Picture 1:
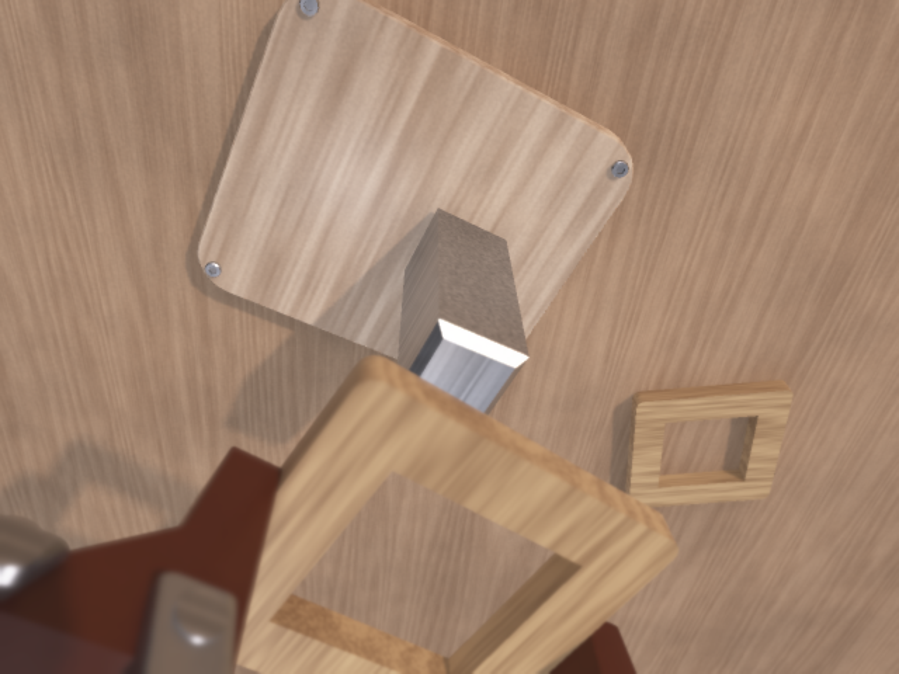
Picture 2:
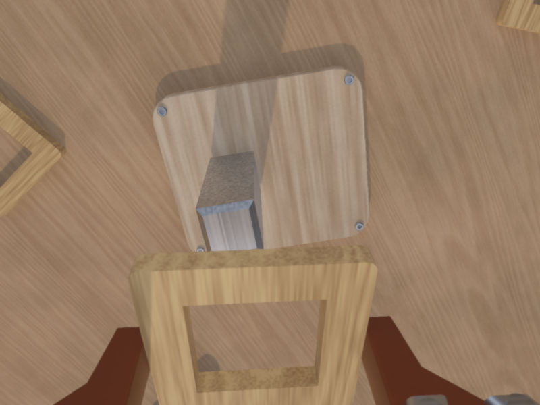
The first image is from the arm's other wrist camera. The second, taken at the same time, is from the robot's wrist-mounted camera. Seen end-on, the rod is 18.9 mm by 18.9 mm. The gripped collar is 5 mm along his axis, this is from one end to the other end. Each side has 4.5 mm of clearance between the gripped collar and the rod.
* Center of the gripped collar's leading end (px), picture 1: [423, 561]
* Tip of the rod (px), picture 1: [461, 381]
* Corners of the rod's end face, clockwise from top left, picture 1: [443, 337], [515, 367], [477, 422], [408, 395]
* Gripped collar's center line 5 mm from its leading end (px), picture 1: [425, 591]
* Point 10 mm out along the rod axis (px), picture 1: [463, 416]
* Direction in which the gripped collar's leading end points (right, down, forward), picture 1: [-0.07, -0.47, 0.88]
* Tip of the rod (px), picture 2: [230, 232]
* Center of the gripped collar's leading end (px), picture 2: [256, 329]
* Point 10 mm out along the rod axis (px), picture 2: [228, 249]
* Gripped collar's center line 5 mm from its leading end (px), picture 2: [256, 348]
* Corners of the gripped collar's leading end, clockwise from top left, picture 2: [132, 253], [371, 243], [347, 386], [166, 396]
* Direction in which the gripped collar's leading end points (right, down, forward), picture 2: [-0.06, -0.53, 0.85]
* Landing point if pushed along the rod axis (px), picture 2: [254, 232]
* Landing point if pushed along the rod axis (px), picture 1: [427, 362]
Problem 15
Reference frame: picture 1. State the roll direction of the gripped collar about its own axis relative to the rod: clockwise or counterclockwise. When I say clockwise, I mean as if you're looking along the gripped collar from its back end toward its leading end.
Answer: Clockwise
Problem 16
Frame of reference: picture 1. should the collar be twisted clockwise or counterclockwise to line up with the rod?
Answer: counterclockwise
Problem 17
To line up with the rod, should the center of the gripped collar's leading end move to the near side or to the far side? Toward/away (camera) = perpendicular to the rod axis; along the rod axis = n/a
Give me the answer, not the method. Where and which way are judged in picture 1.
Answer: Far side
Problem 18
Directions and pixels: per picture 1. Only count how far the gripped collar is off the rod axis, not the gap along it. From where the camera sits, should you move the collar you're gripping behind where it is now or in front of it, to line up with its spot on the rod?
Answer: Behind
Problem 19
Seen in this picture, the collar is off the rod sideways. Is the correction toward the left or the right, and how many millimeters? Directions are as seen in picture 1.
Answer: Toward the right, 6.3 mm
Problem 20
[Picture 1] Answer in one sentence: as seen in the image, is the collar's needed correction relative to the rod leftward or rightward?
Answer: Its needed correction is rightward.
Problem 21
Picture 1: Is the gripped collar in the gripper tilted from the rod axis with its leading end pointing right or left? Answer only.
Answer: Left
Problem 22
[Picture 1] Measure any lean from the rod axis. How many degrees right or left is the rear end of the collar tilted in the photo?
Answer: 3° right.
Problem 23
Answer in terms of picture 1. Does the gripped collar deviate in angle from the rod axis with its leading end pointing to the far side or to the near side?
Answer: Far side
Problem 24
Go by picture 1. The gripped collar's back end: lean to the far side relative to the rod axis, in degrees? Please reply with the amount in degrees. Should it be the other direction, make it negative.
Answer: -6
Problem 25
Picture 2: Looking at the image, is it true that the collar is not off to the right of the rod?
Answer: No
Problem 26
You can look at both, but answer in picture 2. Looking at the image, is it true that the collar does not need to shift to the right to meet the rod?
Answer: Yes
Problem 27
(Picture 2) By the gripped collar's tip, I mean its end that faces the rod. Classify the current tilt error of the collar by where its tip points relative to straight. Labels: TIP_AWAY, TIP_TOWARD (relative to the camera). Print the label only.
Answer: TIP_TOWARD
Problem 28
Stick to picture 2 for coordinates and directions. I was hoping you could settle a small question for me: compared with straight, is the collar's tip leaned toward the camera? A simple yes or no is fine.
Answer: Yes
